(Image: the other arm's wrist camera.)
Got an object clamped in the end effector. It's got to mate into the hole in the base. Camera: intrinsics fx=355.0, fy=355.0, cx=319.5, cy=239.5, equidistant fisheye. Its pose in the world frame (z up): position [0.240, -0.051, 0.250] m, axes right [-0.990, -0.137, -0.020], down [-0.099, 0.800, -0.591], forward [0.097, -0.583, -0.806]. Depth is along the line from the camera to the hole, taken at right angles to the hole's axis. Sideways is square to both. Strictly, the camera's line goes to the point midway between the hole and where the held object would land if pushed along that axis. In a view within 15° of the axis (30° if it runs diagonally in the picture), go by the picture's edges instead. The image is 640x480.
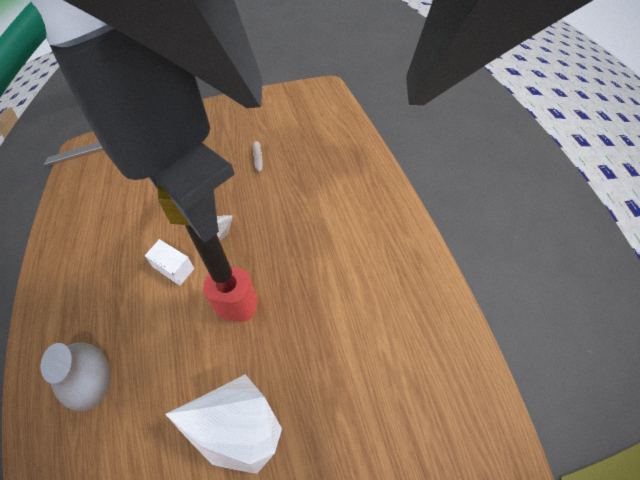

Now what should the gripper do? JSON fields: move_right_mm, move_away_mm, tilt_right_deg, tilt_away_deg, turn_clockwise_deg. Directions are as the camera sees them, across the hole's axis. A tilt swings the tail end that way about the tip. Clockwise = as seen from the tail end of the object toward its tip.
{"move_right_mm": 0.0, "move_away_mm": -0.1, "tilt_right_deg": 0, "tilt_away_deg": 0, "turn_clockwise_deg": 0}
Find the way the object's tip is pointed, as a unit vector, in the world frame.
[0.00, 0.00, -1.00]
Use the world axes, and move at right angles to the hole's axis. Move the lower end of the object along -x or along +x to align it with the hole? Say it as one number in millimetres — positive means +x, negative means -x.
0.0
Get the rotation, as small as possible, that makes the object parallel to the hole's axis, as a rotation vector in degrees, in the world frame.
[0, 0, 0]
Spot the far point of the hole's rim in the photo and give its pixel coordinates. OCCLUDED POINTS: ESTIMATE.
(222, 275)
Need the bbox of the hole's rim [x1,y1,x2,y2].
[216, 274, 236, 292]
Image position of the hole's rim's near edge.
(230, 291)
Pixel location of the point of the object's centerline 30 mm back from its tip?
(209, 248)
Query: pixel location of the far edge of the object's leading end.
(217, 265)
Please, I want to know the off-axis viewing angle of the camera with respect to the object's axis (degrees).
34.9°
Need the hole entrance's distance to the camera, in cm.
25.7 cm
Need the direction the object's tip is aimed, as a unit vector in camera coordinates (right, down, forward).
[0.02, 0.59, 0.81]
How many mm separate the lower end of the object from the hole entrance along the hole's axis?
13.6 mm
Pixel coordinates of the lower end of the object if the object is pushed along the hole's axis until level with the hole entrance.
(226, 283)
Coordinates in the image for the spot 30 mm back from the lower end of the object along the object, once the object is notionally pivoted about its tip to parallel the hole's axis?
(209, 248)
